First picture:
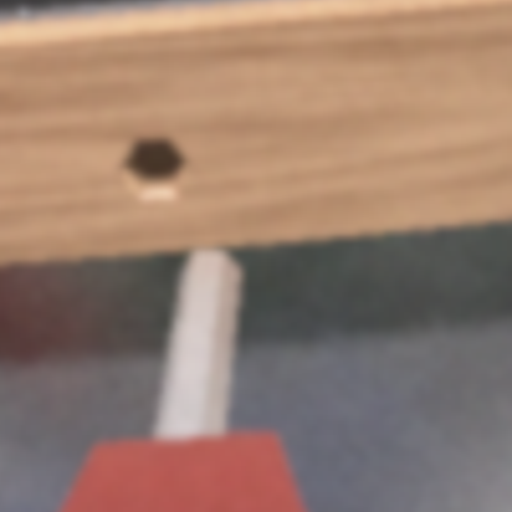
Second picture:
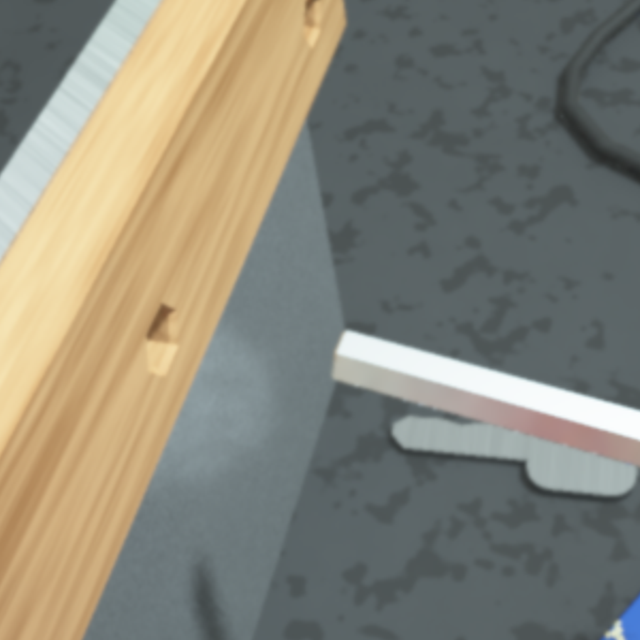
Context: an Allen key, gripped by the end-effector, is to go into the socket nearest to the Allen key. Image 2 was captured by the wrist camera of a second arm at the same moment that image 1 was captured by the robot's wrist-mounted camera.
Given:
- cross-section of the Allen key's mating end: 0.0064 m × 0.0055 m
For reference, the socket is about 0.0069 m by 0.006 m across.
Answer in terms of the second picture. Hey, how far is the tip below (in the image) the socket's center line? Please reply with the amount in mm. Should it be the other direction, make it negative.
-1.1

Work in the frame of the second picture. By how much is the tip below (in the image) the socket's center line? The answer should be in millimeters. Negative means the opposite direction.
-1.1

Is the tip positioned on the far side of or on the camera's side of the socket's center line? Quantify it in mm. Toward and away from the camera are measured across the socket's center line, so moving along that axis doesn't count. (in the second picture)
9.1 mm to the far side

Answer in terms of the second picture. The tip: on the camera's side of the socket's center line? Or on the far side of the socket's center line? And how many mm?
9.1 mm to the far side

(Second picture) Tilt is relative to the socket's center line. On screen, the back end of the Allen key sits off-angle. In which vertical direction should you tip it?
Up

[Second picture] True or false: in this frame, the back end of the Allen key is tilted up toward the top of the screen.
False

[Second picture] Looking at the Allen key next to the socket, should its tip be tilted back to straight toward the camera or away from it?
Its tip should be tilted back away from the camera.
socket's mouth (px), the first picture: (154, 168)
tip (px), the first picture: (211, 271)
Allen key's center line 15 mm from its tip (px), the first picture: (201, 343)
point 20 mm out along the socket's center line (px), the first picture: (148, 226)
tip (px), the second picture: (338, 355)
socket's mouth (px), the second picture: (162, 340)
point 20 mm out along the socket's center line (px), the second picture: (339, 365)
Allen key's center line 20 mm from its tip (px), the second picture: (509, 403)
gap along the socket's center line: 17.4 mm
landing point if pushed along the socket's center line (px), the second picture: (196, 335)
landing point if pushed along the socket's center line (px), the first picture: (211, 217)

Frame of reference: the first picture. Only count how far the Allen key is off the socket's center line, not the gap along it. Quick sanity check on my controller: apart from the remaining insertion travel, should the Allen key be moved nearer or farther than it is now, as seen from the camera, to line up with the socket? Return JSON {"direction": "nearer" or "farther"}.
{"direction": "nearer"}

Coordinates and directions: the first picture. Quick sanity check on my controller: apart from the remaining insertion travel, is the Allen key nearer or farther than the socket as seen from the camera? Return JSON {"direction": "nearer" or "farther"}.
{"direction": "farther"}

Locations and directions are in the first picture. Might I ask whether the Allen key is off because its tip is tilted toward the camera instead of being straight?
Yes
